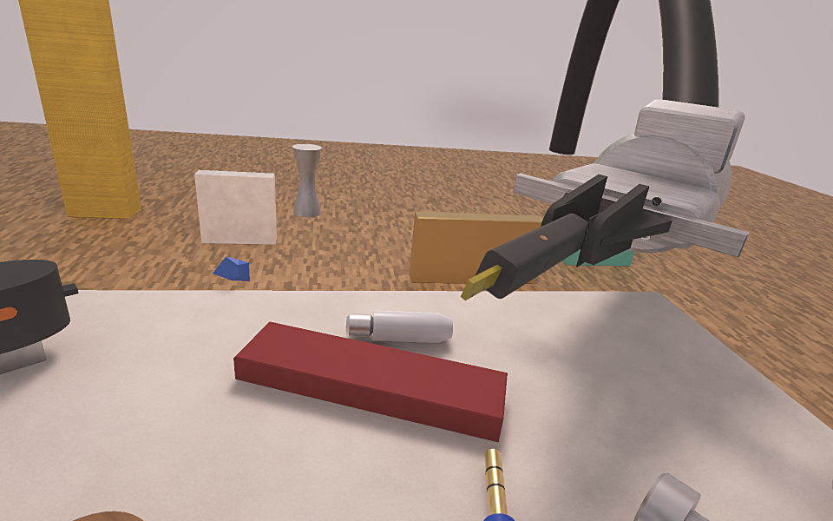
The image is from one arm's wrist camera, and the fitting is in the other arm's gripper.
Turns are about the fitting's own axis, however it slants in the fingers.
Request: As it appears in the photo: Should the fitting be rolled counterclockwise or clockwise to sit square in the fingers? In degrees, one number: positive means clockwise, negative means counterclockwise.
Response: -15

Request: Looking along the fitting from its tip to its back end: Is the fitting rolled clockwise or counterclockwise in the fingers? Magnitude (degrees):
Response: clockwise, 15°

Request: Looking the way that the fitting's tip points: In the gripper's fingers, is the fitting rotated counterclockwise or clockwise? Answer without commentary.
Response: counterclockwise
